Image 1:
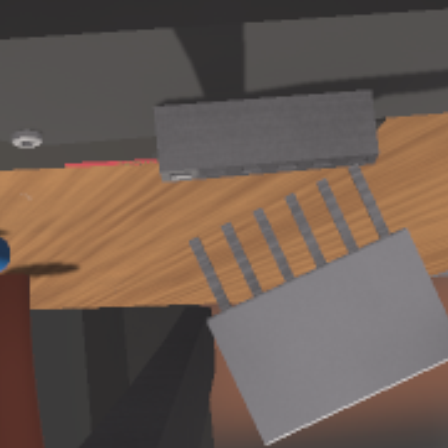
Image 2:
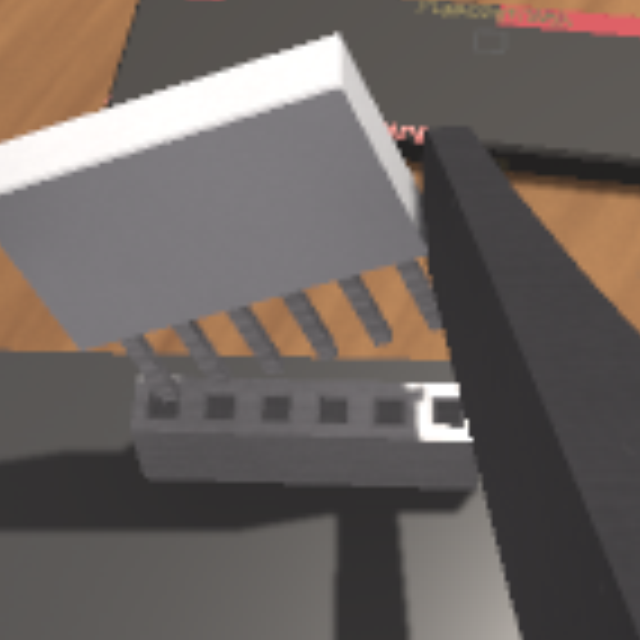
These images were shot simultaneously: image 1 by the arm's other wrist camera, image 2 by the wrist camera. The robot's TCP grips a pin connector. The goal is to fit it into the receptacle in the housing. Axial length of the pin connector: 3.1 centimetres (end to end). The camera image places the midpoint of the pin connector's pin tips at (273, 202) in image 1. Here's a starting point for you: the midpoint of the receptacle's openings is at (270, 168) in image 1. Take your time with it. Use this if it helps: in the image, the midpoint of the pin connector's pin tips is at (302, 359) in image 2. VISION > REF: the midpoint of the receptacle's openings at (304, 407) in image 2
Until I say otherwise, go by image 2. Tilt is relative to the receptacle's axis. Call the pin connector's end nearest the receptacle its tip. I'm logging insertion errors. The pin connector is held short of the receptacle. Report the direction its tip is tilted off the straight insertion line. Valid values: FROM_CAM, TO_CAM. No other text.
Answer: TO_CAM
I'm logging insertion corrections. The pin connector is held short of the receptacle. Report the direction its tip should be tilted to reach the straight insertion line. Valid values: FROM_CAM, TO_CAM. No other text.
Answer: FROM_CAM
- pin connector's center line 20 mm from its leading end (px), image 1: (331, 326)
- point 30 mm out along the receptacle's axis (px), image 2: (281, 217)
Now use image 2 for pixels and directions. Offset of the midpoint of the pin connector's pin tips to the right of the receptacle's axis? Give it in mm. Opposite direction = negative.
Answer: 0.3
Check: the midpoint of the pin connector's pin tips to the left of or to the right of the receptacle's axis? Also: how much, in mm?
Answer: 0.3 mm right
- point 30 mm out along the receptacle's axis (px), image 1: (293, 375)
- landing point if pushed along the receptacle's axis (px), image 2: (305, 384)
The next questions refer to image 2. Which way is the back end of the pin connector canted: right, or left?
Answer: It's canted left.
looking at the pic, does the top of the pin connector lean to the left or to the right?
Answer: left
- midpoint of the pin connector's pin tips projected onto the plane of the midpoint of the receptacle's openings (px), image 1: (269, 172)
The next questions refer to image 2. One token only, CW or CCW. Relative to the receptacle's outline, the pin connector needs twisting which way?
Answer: CW
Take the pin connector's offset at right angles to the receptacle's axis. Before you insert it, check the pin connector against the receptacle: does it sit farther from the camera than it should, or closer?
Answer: Farther
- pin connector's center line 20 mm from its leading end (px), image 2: (208, 213)
